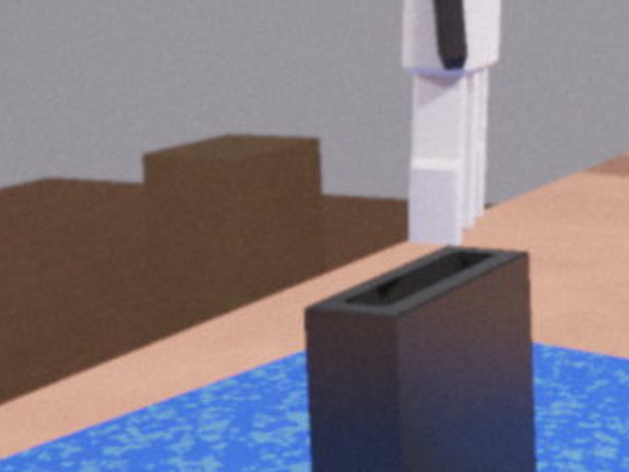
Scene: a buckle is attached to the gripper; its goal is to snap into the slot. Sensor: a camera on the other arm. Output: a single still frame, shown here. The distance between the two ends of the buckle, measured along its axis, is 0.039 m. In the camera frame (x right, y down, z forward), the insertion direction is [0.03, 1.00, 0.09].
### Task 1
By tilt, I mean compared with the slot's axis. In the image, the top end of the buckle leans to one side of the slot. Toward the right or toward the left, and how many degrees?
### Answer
Toward the right, 4°
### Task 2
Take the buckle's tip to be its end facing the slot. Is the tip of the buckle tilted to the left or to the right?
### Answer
The tip is tilted to the left.
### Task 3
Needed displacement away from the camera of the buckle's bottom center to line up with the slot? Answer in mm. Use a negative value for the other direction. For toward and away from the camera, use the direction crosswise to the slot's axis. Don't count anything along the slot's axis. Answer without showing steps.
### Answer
8.3
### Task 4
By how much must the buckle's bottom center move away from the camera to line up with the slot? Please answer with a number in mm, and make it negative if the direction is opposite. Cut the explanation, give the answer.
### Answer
8.3
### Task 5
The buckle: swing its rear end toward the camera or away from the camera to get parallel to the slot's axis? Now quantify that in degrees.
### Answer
toward, 3 deg
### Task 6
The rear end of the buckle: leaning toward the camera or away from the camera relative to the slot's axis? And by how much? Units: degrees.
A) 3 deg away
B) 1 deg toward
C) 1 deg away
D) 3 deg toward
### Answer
A
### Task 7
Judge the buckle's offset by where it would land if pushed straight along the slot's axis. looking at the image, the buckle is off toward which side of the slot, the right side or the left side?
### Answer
the right side
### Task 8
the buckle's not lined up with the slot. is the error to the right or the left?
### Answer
to the right
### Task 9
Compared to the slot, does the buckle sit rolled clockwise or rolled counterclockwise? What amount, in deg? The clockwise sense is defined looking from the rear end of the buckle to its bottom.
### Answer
counterclockwise, 21 deg
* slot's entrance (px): (424, 276)
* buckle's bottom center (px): (448, 226)
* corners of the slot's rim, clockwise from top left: (339, 302), (455, 250), (499, 253), (387, 307)
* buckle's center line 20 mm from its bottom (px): (452, 101)
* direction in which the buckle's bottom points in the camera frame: [-0.03, 1.00, 0.04]
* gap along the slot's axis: 9.8 mm
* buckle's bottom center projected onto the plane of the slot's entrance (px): (450, 287)
